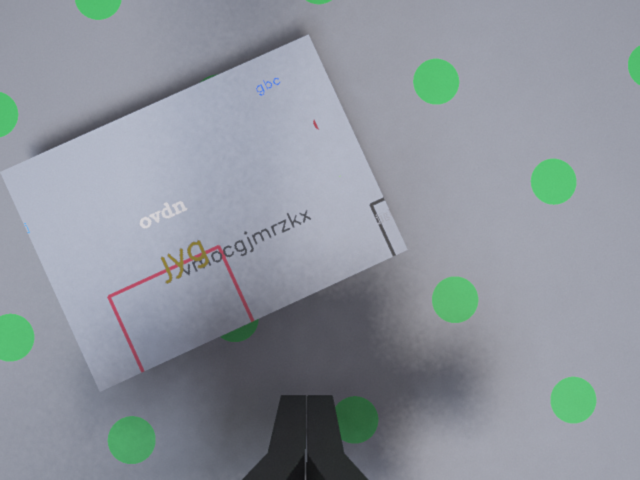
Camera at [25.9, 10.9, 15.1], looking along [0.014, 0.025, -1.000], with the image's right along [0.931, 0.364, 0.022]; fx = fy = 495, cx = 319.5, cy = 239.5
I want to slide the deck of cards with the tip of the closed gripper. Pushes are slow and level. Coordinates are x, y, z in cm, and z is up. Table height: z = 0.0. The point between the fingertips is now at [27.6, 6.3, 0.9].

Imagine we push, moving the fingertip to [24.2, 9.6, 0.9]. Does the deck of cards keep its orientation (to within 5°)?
Yes.
